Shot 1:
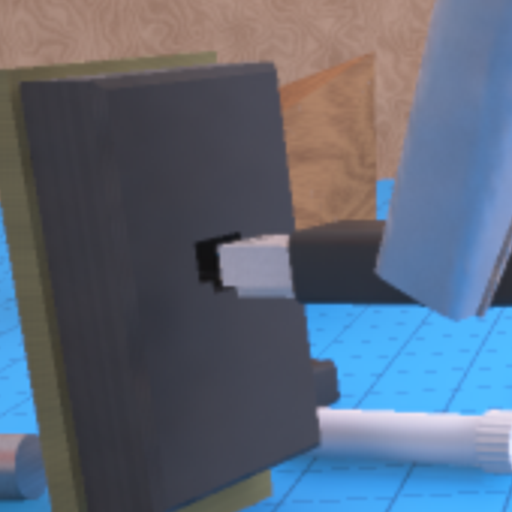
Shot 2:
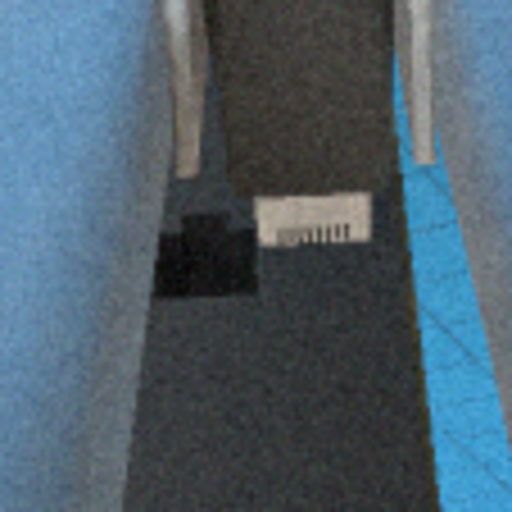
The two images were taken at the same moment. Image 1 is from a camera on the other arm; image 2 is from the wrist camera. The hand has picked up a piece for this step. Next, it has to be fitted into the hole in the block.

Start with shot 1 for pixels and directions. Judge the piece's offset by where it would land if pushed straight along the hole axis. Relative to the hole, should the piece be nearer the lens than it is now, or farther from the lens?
Farther
